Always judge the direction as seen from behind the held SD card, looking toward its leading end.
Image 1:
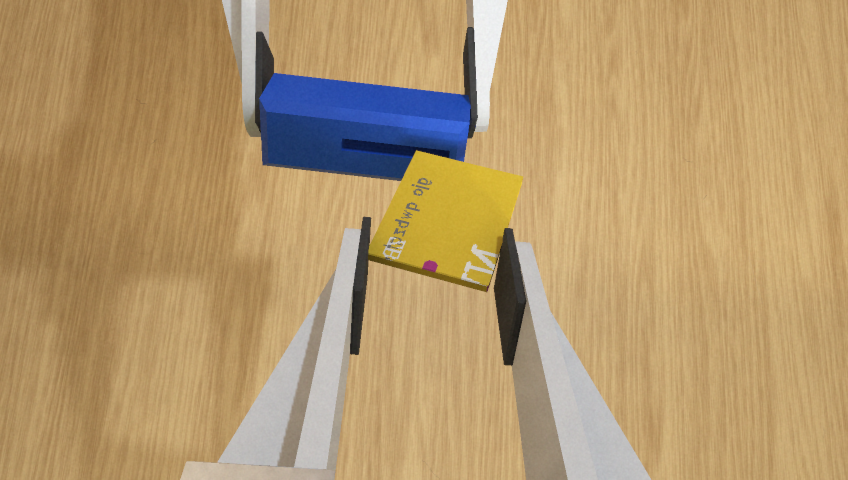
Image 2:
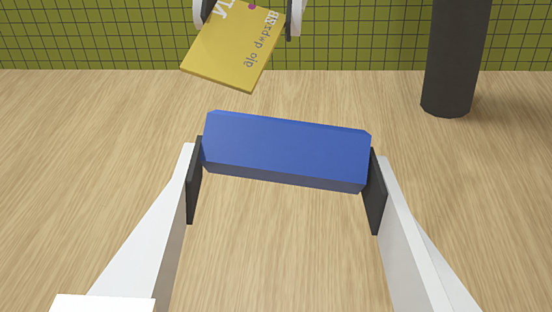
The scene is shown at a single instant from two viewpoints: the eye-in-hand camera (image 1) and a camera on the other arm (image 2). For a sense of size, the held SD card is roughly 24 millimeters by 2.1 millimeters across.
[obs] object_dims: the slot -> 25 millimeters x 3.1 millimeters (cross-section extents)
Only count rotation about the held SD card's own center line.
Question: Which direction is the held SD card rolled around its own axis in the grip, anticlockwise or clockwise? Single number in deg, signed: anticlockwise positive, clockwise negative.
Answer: 2
